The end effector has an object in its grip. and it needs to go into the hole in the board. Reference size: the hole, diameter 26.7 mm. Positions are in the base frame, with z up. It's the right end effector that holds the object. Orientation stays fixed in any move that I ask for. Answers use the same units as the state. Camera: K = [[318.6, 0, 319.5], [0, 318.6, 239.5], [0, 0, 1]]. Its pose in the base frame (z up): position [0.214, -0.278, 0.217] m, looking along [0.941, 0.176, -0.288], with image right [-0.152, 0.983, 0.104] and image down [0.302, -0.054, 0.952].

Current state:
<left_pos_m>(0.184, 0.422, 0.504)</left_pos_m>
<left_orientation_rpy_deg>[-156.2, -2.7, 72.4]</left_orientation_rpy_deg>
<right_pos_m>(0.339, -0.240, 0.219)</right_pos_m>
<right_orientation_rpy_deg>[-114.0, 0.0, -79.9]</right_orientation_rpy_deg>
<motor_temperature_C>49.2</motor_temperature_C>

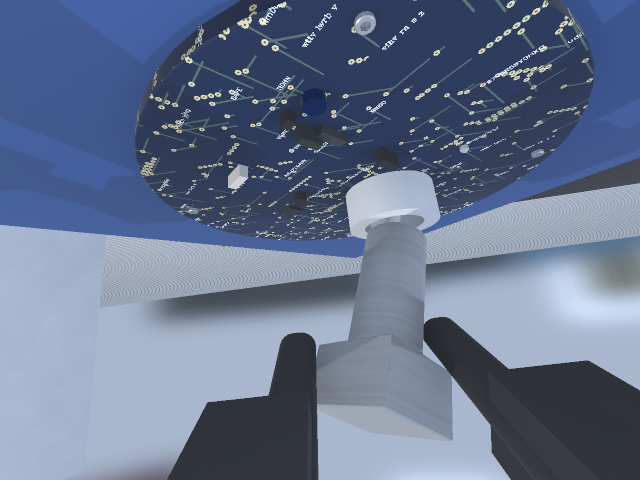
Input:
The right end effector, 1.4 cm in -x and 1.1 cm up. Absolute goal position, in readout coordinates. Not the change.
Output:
(0.325, -0.240, 0.230)
